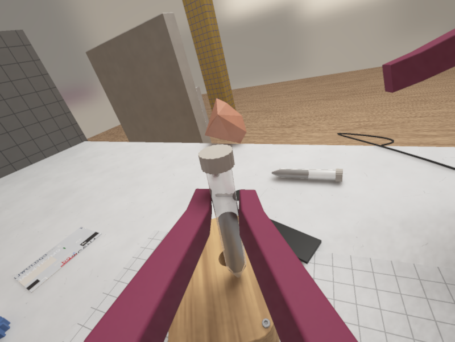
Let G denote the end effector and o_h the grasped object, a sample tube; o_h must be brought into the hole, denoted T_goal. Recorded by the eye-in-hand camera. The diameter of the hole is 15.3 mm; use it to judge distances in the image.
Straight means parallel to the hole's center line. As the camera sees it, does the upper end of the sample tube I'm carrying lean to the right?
Yes
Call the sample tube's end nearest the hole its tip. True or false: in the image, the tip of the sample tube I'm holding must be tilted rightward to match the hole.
True
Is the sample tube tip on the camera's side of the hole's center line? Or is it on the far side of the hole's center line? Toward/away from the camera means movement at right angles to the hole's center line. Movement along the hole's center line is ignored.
camera's side
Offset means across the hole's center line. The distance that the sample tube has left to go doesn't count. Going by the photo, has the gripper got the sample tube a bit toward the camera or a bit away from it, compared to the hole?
A bit toward the camera, 17.0 mm.
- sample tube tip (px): (238, 275)
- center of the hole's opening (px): (228, 257)
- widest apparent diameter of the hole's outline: 21 px
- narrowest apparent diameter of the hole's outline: 17 px
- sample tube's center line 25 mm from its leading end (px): (233, 249)
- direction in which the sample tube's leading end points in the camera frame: [0.15, 0.86, 0.49]
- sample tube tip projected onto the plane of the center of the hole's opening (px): (238, 275)
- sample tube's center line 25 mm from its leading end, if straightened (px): (229, 249)
